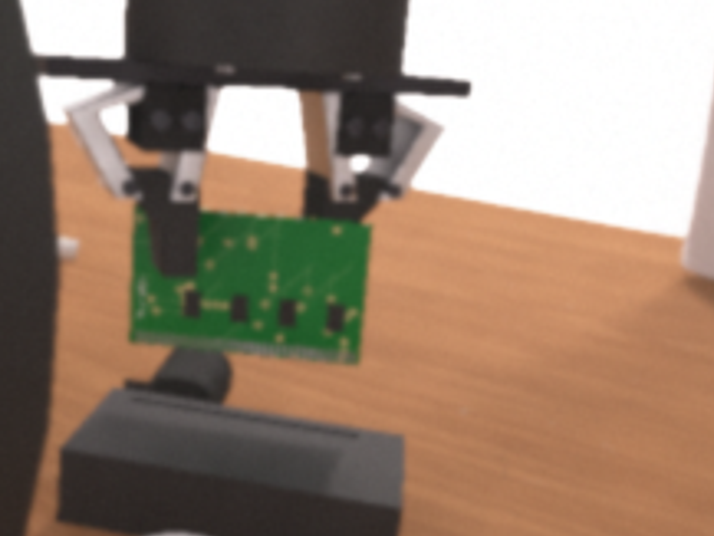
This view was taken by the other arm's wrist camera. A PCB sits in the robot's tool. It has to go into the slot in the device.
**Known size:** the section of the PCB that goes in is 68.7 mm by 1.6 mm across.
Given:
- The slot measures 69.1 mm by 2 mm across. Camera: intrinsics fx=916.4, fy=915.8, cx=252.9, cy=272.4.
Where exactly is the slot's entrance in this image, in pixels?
(242, 417)
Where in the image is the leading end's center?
(242, 353)
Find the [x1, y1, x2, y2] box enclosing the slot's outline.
[132, 397, 355, 437]
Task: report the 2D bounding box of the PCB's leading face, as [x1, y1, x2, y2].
[133, 341, 354, 365]
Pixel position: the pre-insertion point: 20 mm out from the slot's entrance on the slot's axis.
(249, 354)
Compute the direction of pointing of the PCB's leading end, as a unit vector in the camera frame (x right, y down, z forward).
[-0.06, 0.97, 0.25]
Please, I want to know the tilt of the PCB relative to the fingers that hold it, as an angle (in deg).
0°
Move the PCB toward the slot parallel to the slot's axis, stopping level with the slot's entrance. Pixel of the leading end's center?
(236, 410)
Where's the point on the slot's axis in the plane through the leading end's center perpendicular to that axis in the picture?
(248, 359)
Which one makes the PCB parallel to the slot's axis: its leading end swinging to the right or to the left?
Left
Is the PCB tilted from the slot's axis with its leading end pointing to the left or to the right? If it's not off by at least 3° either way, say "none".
none
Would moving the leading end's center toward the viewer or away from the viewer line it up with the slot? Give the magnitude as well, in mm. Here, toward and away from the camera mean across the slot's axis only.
Can't tell exactly from this view: probably between 10.0 mm toward and 0.0 mm. I'd look again from closer, or from another side.
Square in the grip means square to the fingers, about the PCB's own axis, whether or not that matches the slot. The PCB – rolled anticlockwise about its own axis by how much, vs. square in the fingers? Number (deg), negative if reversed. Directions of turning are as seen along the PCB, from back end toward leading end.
-25
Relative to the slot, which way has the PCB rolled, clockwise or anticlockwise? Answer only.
Anticlockwise
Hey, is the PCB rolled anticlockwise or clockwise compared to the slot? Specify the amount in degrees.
Anticlockwise, 3°
